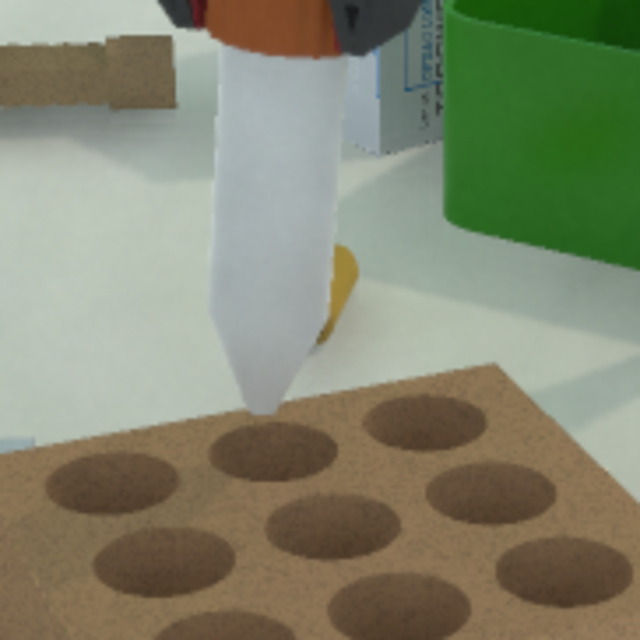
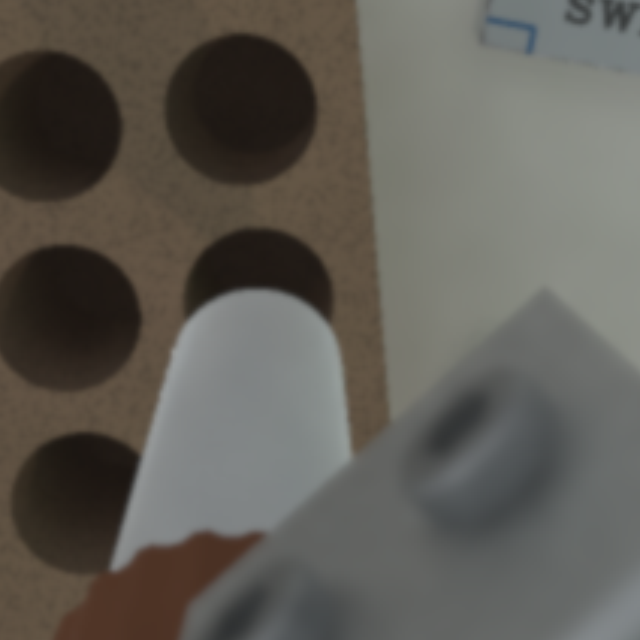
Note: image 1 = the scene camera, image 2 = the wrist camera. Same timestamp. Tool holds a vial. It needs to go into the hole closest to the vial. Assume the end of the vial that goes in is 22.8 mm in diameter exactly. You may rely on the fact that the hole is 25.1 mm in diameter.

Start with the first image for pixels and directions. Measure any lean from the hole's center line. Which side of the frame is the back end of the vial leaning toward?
Right
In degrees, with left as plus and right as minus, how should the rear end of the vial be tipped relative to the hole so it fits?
+5°
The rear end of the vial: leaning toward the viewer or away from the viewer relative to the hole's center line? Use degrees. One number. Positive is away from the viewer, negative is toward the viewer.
2
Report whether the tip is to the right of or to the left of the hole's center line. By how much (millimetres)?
left, 2.0 mm
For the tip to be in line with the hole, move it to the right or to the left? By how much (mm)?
right, 2.0 mm
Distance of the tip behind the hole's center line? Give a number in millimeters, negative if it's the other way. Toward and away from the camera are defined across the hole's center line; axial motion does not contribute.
0.6
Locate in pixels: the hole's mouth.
(273, 451)
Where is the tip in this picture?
(261, 409)
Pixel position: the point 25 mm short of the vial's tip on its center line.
(269, 288)
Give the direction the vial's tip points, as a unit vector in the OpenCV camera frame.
[-0.13, 0.90, 0.42]
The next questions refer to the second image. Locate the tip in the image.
(262, 307)
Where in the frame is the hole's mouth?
(258, 301)
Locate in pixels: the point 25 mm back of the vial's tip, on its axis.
(255, 385)
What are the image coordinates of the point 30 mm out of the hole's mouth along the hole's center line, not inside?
(245, 369)
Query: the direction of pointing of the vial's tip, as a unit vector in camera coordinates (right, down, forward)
[-0.04, -0.18, 0.98]
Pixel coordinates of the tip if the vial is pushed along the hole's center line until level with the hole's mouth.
(265, 291)
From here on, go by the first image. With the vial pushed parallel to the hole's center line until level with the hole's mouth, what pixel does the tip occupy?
(263, 450)
